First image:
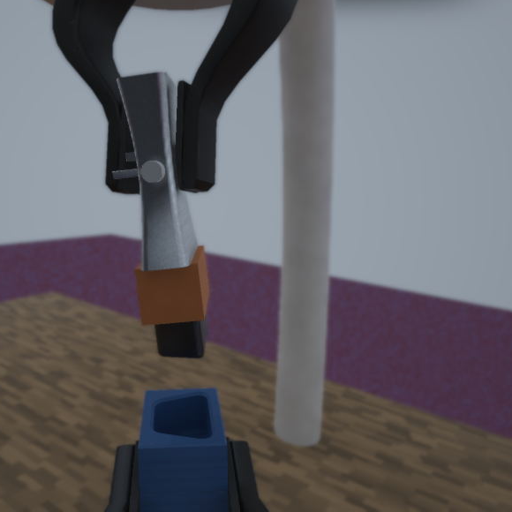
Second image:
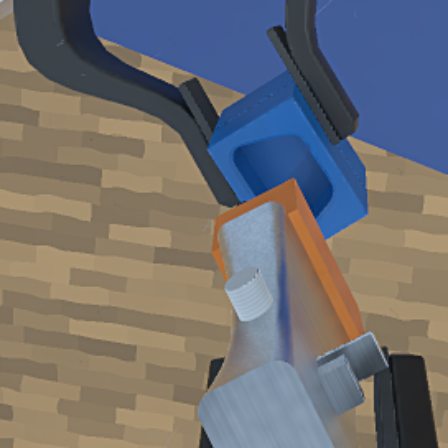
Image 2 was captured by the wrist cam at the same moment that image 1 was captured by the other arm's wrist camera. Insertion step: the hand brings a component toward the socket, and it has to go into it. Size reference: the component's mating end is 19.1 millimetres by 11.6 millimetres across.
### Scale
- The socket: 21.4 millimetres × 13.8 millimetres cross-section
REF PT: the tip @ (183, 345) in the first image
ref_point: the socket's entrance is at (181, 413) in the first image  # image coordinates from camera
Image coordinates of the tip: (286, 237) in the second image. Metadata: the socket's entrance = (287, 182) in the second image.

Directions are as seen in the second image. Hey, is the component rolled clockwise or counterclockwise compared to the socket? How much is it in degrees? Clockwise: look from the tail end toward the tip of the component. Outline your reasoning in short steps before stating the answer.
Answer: Across its tip, its midline runs from (257, 251) to (314, 222)
Matched to the socket, that would run from (259, 254) to (312, 219)
So it's rolled about 7° clockwise
=> clockwise, 7 deg
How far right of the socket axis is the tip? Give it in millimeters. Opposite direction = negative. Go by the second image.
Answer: 1.2
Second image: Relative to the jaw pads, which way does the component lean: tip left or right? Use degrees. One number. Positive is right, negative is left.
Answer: -3
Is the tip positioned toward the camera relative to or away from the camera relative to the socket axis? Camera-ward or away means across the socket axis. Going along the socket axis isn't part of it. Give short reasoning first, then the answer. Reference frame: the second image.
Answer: The second image: tip at (286, 237), socket at (287, 182)
The first image: tip at (183, 345), socket at (181, 413)
Let g be the gap along the axis, d the offset away from the second image's camera, and s the offset to the right in the second image
s ≈ 1.2 mm
In the second image it looks 8.9 mm out along the axis: 0.39 g + 0.92 d - 0.01 s = 8.9
In the first image it looks 15.6 mm out along the axis: 0.88 g + 0.36 d + 0.3 s = 15.6
Solving: g = 16.2 mm, d = 2.8 mm
=> away
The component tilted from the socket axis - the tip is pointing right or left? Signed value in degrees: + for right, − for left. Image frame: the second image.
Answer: -5
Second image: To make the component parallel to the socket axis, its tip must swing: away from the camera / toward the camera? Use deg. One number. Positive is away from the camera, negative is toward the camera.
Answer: -3
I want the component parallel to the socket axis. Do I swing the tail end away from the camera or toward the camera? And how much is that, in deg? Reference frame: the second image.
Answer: away, 3 deg
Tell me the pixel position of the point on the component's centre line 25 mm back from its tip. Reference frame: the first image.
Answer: (171, 247)
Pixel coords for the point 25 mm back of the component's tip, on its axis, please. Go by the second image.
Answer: (290, 310)
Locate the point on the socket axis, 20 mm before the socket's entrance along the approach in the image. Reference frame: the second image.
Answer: (280, 230)
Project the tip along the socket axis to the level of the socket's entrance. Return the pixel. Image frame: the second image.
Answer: (291, 198)
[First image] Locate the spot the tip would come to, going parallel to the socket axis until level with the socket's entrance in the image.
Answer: (185, 407)
